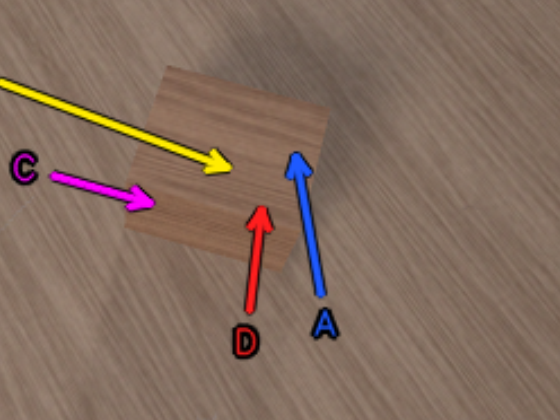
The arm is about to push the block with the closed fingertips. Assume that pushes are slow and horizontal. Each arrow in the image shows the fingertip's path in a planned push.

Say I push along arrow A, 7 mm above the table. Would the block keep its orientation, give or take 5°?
No
